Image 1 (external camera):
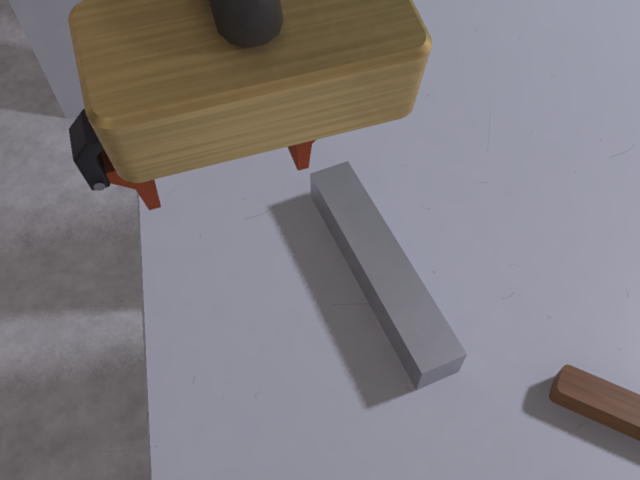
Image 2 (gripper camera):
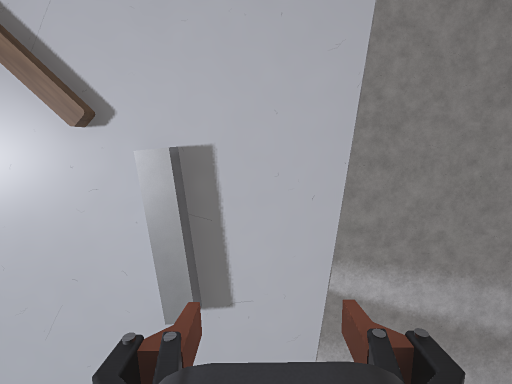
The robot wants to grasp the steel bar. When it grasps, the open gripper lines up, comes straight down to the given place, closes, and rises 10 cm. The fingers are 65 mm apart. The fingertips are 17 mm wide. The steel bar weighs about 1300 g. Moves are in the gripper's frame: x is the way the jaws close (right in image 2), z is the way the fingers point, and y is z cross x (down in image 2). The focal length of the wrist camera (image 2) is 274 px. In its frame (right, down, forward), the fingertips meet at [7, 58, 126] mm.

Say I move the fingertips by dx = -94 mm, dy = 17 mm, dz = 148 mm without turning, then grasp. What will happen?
It's held firmly, and lifts cleanly.

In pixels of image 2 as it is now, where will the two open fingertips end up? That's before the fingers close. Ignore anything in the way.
[139, 240] and [203, 239]
